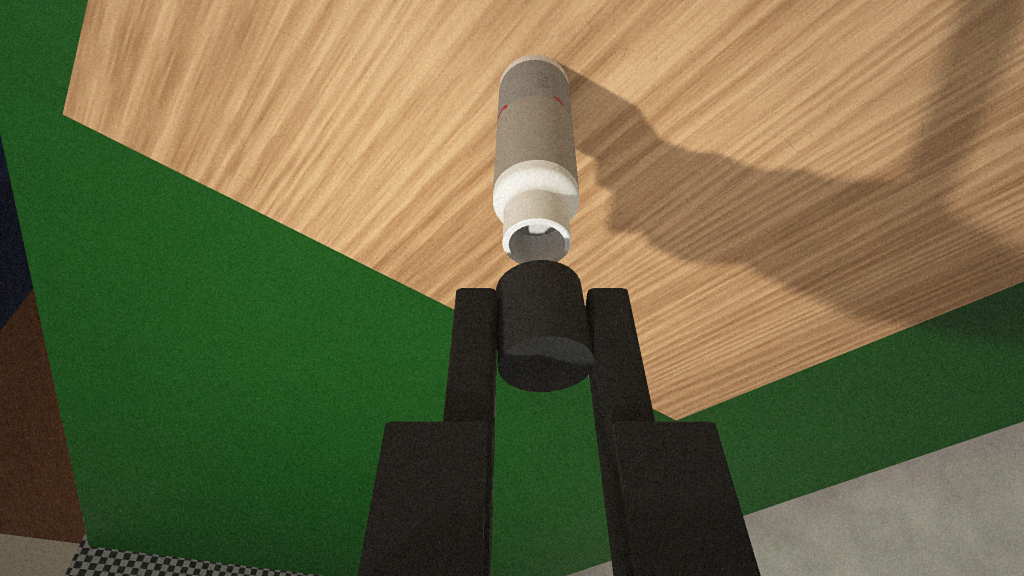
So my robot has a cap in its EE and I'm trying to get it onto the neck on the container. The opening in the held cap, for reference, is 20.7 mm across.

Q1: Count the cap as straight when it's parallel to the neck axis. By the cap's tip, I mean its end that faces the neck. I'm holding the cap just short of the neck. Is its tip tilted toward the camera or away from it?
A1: Away from the camera.
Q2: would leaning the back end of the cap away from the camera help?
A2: yes
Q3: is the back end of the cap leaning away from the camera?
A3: no
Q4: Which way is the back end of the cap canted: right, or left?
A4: It's canted right.
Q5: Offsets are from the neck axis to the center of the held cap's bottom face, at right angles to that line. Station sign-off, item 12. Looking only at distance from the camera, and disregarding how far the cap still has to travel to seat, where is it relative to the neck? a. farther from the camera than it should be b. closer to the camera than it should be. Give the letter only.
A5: a
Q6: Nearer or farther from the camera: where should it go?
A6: nearer
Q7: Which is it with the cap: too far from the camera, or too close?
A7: Too far from the camera, 5 mm.
